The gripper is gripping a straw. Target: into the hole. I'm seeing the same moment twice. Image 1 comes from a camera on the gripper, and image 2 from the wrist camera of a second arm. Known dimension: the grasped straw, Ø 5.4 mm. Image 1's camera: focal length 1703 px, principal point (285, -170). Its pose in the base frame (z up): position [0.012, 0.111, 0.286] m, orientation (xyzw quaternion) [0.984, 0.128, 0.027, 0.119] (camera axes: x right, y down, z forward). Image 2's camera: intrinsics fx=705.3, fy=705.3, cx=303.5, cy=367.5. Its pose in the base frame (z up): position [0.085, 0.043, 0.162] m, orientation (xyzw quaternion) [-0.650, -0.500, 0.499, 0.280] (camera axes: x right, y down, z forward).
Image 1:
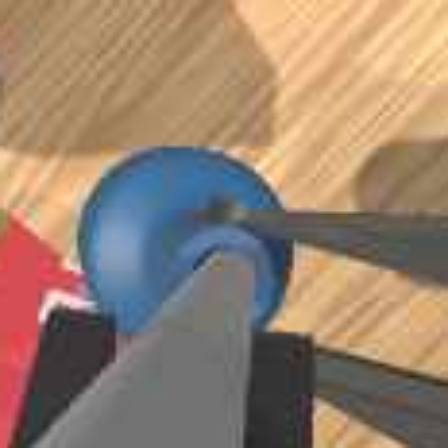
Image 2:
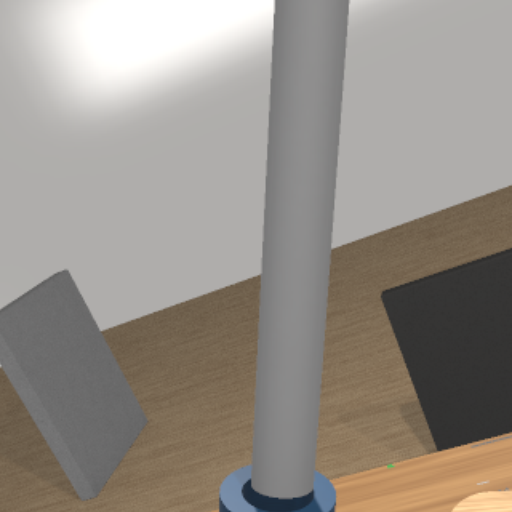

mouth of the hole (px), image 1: (223, 278)
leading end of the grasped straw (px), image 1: (227, 276)
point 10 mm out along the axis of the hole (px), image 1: (235, 287)
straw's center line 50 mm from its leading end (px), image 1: (214, 307)
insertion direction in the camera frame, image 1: [-0.15, 0.18, 0.97]
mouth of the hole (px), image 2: (278, 491)
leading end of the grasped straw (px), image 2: (282, 484)
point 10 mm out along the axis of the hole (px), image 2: (283, 387)
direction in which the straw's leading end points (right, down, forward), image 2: [-0.06, 0.96, 0.25]
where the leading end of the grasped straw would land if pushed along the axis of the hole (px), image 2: (281, 493)
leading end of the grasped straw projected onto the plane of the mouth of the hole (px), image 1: (226, 276)
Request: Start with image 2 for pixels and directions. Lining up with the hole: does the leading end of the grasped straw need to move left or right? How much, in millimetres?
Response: 0 mm
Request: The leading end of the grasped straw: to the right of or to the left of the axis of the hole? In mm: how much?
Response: 0 mm
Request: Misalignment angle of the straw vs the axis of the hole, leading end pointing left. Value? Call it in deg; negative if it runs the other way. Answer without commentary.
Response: 0
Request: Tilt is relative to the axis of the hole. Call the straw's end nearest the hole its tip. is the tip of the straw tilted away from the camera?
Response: no
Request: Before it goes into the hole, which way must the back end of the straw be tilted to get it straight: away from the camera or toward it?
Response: The back end must be tilted 8° toward the camera.
